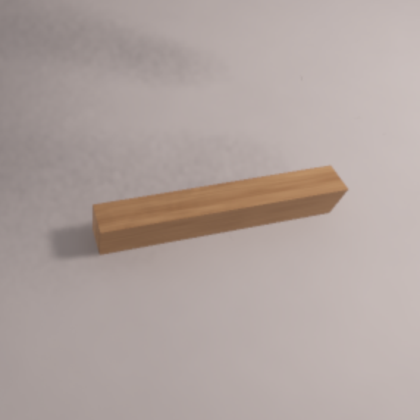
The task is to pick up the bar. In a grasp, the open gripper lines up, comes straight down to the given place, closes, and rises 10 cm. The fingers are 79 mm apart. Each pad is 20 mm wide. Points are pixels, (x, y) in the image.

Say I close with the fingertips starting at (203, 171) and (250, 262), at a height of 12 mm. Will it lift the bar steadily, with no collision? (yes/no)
yes
